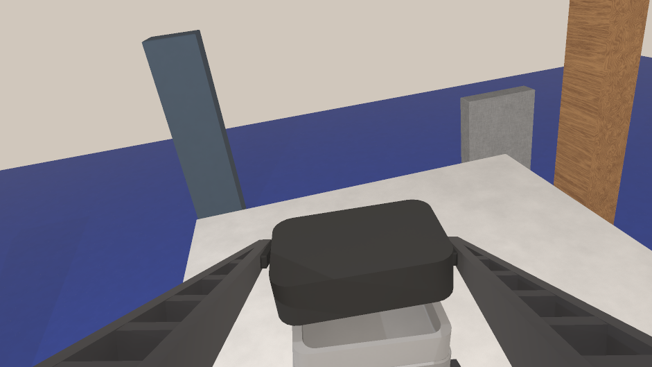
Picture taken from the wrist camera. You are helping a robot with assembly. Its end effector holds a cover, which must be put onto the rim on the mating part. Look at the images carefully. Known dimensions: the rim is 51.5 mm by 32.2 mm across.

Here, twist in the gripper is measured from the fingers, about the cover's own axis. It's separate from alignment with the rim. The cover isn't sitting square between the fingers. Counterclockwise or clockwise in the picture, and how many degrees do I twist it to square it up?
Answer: Clockwise, 7.1°

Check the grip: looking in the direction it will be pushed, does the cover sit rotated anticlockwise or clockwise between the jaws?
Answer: It sits rotated anticlockwise between the jaws.

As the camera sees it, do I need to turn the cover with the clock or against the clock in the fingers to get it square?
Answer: with

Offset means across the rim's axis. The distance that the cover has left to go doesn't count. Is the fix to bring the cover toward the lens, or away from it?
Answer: Toward the lens, 4 mm.

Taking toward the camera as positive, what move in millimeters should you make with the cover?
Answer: 4 mm

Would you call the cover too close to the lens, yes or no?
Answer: No

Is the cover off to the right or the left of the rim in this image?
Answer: The left

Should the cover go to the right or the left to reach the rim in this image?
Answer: The right

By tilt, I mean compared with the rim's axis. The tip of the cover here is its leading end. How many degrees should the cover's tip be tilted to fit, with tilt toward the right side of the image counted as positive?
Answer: -5.0°

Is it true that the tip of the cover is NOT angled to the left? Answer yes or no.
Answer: yes
